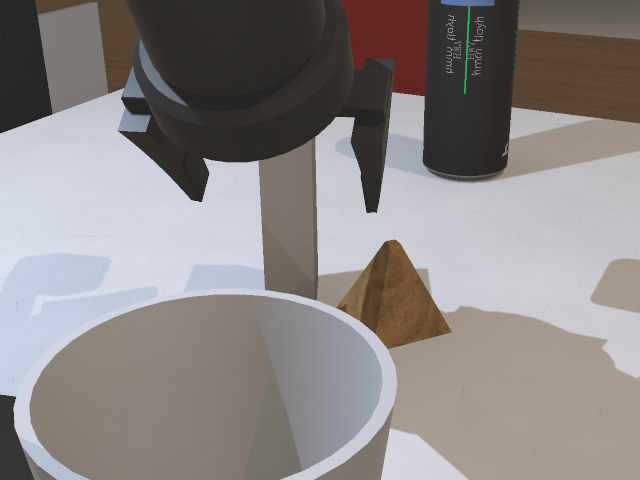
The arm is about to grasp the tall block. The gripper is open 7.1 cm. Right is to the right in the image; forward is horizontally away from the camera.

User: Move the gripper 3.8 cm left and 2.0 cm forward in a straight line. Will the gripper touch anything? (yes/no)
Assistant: yes
